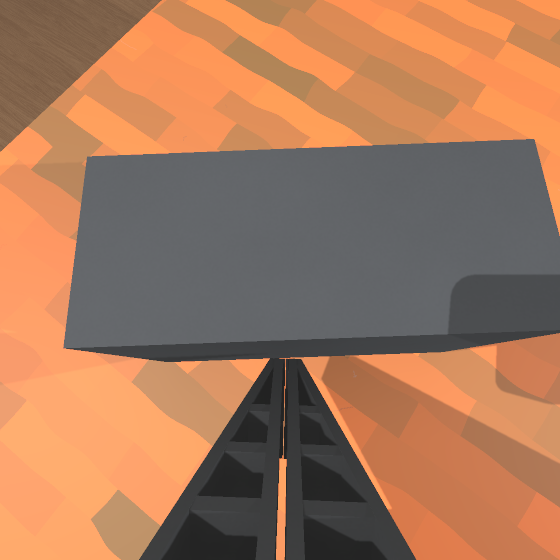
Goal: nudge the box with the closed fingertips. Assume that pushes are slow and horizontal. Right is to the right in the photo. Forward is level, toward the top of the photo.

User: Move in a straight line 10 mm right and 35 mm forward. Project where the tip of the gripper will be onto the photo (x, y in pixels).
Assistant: [311, 276]

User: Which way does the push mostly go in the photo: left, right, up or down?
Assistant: up

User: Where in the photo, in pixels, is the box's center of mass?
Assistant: [306, 277]

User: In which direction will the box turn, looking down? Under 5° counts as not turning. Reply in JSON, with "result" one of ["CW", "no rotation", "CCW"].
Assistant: {"result": "no rotation"}

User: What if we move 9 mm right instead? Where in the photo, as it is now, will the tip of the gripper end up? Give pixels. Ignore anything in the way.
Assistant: [310, 373]

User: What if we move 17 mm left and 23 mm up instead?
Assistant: [226, 370]

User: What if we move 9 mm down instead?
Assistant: [285, 373]

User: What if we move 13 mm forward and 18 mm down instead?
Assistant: [285, 340]
